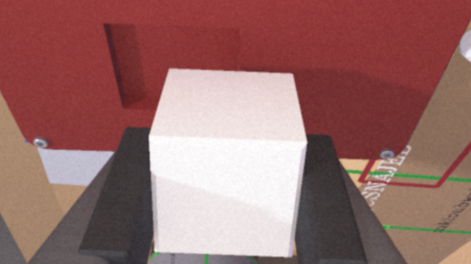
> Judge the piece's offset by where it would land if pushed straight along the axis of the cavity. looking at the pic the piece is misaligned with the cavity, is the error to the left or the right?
to the right
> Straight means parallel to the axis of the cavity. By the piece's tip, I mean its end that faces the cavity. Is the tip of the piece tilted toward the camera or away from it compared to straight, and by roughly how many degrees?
Away from the camera, 22°
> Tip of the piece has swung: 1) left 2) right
2
